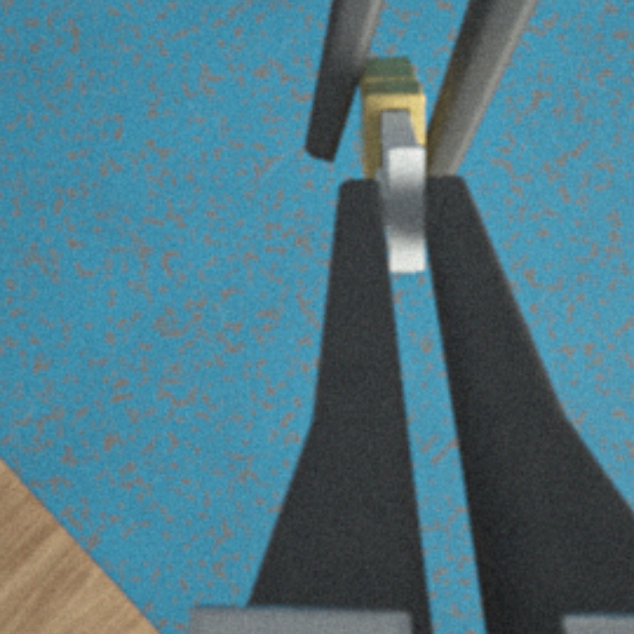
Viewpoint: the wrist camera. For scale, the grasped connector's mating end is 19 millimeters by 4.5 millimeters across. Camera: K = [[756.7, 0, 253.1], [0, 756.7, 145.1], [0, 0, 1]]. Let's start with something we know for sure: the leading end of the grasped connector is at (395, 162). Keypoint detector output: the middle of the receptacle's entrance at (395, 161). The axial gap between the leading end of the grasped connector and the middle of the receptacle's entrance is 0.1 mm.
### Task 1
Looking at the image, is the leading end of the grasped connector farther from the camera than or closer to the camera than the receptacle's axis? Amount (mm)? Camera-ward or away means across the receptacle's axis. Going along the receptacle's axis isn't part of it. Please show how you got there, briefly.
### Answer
Leading end at (395, 162), receptacle at (395, 161)
Gap along the axis ≈ 0.1 mm
Pushed straight in, it lands at (395, 161)
Its miss has a component of 0.0 px farther from the camera
Scale that way ≈ 5.28 px/mm
Offset = 0.0 / 5.28 = 0.0 mm
=> 0.0 mm

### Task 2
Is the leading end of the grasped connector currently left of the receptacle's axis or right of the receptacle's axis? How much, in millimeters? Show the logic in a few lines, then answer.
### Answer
Leading end at (395, 162), receptacle at (395, 161)
Gap along the axis ≈ 0.1 mm
Pushed straight in, it lands at (395, 161)
Its miss has a component of 0.0 px right
Scale that way ≈ 5.87 px/mm
Offset = 0.0 / 5.87 = 0.0 mm
=> 0.0 mm

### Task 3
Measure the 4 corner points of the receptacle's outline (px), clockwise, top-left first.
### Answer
(379, 108), (410, 107), (410, 212), (381, 213)

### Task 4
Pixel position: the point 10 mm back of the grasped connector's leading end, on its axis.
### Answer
(401, 187)

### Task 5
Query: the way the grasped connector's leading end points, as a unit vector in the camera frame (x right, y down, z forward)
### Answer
[0.08, -0.38, 0.92]

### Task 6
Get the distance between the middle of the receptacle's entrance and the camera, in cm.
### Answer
13.3 cm

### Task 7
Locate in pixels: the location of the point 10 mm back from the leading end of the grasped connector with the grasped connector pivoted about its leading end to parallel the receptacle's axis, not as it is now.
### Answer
(401, 187)

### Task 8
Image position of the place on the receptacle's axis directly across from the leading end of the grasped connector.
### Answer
(395, 162)
